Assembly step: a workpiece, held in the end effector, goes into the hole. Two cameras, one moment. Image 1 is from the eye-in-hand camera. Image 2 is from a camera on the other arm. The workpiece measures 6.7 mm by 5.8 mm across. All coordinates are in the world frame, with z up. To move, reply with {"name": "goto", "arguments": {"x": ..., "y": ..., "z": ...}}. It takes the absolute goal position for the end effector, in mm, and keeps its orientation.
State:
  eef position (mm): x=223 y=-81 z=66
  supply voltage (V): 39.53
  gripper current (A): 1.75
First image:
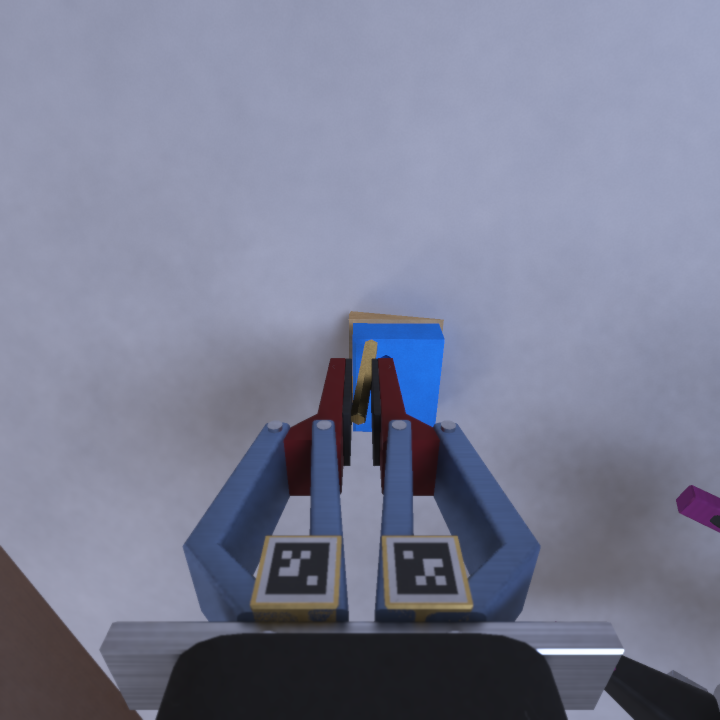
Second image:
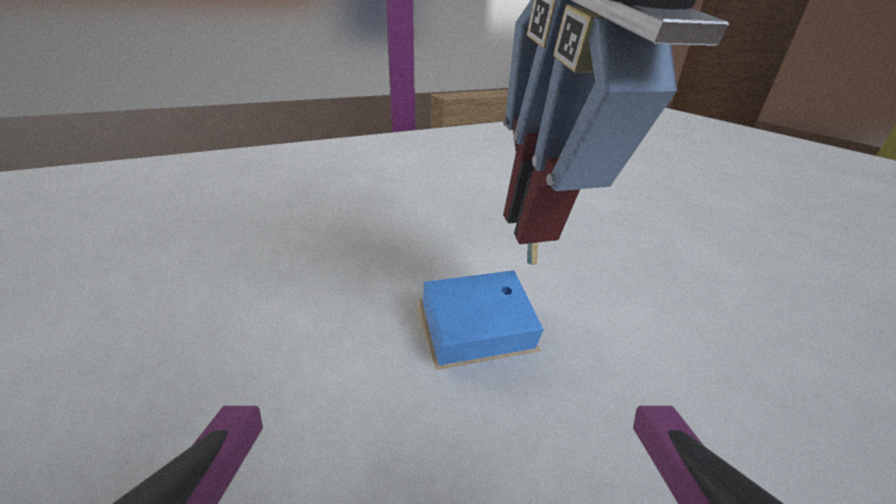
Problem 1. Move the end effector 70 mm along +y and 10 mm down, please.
{"name": "goto", "arguments": {"x": 223, "y": -11, "z": 56}}
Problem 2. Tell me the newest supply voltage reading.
39.53 V
